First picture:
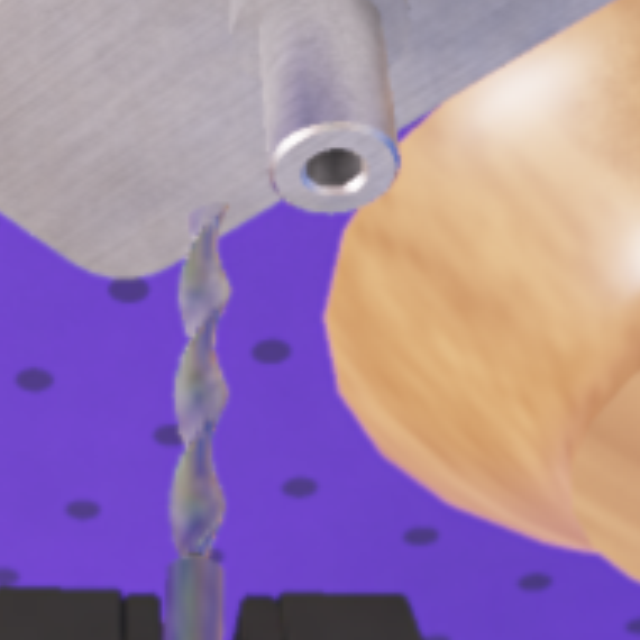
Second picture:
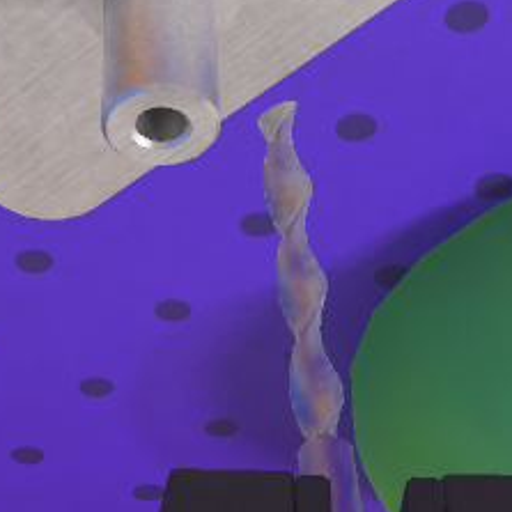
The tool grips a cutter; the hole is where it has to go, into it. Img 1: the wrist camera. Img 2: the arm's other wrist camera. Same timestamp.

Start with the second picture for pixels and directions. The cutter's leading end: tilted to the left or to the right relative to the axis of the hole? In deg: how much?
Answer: left, 3 degrees
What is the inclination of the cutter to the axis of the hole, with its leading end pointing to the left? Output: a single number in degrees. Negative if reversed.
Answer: 3
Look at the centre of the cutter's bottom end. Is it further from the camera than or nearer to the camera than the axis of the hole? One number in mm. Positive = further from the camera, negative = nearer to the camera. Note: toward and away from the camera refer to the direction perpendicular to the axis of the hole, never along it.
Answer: -3
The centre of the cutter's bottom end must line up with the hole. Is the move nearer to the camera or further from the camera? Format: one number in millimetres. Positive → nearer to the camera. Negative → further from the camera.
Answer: -3
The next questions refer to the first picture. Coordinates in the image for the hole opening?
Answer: [334, 172]
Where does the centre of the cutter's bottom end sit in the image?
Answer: [207, 213]
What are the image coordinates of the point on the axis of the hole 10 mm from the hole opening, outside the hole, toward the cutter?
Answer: [345, 281]
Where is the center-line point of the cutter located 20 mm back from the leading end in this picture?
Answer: [199, 442]
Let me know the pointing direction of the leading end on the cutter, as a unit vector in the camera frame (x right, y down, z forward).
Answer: [0.10, -0.78, 0.62]
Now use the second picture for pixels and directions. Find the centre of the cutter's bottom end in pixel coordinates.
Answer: [277, 113]
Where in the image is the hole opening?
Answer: [161, 128]
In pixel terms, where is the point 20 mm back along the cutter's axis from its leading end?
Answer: [307, 329]
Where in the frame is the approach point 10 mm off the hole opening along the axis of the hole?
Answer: [161, 230]
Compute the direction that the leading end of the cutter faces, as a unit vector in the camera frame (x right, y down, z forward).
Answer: [-0.06, -0.77, 0.63]
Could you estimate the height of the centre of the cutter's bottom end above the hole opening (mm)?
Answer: 1 mm
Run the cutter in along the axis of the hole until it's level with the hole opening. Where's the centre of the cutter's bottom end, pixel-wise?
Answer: [276, 100]
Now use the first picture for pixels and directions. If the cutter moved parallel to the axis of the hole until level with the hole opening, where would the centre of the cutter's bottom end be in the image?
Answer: [206, 199]
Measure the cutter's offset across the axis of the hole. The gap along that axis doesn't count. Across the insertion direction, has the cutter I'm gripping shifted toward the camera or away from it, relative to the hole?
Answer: It has shifted away from the camera.
